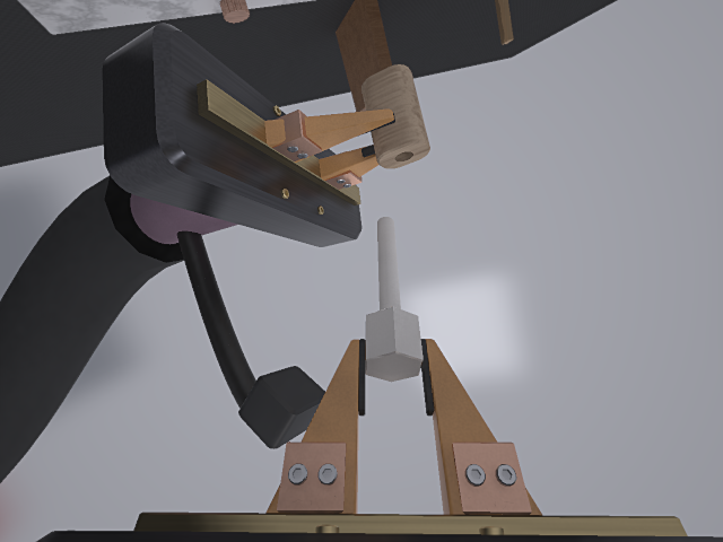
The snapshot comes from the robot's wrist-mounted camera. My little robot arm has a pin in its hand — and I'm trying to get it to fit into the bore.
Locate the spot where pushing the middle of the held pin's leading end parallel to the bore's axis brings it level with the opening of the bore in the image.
(374, 172)
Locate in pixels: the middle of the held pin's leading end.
(385, 223)
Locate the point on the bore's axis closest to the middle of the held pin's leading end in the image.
(416, 210)
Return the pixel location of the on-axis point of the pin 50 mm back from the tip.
(390, 304)
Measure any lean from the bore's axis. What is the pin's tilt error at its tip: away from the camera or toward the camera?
The tip is off by 33° away from the camera.
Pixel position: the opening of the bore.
(404, 156)
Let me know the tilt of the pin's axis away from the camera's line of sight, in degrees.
40°
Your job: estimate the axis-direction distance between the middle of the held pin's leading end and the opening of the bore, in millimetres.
27.2 mm
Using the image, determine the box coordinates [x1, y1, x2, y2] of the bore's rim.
[394, 151, 413, 161]
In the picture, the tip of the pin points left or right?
right
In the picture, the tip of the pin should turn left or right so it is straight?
left
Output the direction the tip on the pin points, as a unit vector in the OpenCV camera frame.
[0.01, -0.74, 0.67]
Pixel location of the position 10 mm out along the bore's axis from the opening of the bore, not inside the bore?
(408, 176)
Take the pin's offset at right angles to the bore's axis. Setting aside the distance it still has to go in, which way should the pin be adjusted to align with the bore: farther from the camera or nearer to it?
Nearer
